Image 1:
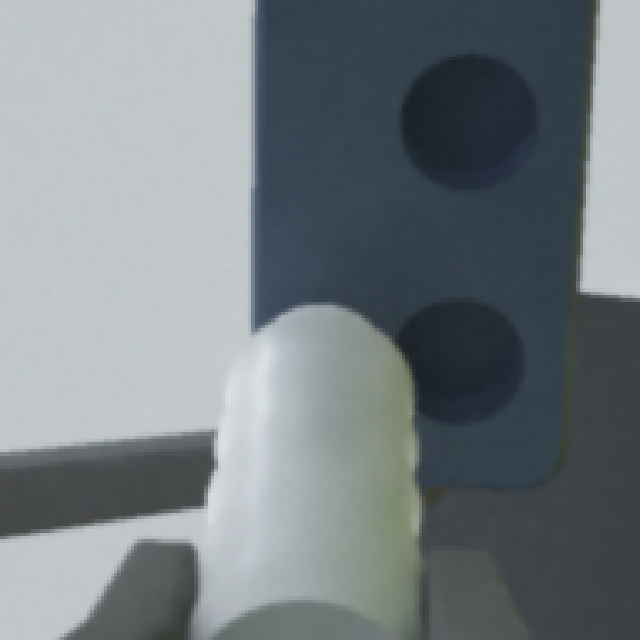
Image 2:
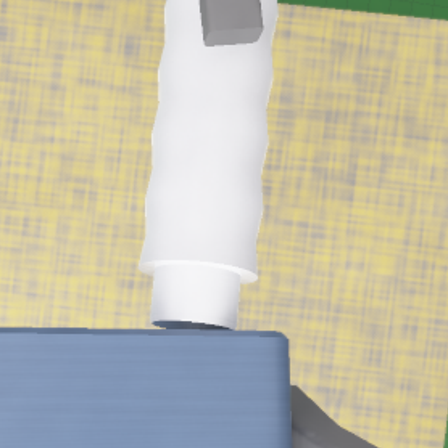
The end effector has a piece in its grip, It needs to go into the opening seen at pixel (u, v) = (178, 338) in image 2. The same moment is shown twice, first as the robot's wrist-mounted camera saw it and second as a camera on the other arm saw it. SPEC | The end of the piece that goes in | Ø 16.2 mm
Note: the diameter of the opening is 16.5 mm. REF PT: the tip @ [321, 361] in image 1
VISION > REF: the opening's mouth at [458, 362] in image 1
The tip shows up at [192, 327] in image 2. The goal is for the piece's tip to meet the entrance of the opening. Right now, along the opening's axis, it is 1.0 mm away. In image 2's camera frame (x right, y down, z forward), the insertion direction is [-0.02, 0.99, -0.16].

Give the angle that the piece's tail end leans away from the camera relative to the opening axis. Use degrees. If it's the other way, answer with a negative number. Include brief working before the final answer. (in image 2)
Tip at [192, 327]
50 mm back along its center line: [214, 79]
If it were straight, that would be at [189, 74]
The difference has a component of 4.7 px away from the camera
At about 1.79 px/mm, that's 4.7 / 1.79 = 2.6 mm
Its tail end leans asin(2.6 / 50) = 3° that way, so its tip points towards the camera
Answer: 3
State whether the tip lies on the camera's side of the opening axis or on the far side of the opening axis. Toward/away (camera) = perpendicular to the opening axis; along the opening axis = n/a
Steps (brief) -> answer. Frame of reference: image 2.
Image 2: tip at [192, 327], opening at [178, 338]
Image 1: tip at [321, 361], opening at [458, 362]
Let g be the gap along the axis, d the offset away from image 2's camera, and s the offset to the right in image 2
s ≈ 2.7 mm
In image 2 it looks 2.2 mm out along the axis: 1.0 g - 0.07 d = 2.2
In image 1 it looks -16.8 mm across the axis (right is positive): 0.97 d - 0.23 s = -16.8
Solving: g = 1.0 mm, d = -16.7 mm
Answer: camera's side
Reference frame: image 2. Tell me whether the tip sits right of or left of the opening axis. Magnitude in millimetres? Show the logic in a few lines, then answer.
Tip at [192, 327], opening at [178, 338]
Gap along the axis ≈ 1.0 mm
Pushed straight in, it lands at [192, 332]
Its miss has a component of 14.1 px right
Scale that way ≈ 5.14 px/mm
Offset = 14.1 / 5.14 = 2.7 mm
Answer: right, 2.7 mm
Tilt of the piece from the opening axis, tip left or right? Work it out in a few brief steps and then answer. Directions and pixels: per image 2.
Tip at [192, 327]
50 mm back along its center line: [214, 79]
If it were straight, that would be at [189, 74]
The difference has a component of 25.5 px right
At about 5.14 px/mm, that's 25.5 / 5.14 = 5.0 mm
Its tail end leans asin(5.0 / 50) = 6° that way, so its tip points left
Answer: left
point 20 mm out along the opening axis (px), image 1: [460, 420]
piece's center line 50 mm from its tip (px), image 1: [310, 574]
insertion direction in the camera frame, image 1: [0.08, -0.32, 0.94]
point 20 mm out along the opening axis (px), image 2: [177, 243]
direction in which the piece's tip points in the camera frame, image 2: [-0.12, 0.97, -0.19]
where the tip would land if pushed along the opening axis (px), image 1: [321, 359]
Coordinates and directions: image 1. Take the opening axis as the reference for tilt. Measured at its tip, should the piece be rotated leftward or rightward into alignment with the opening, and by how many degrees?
Rightward, 2°
